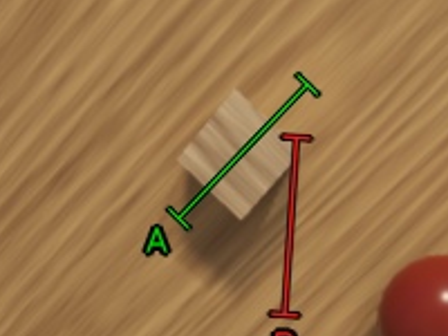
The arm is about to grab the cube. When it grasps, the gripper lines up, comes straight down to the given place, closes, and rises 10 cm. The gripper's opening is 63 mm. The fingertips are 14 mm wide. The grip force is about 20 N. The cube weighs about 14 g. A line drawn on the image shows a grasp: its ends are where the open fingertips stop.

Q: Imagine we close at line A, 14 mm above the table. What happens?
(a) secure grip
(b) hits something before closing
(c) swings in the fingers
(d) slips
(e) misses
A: a
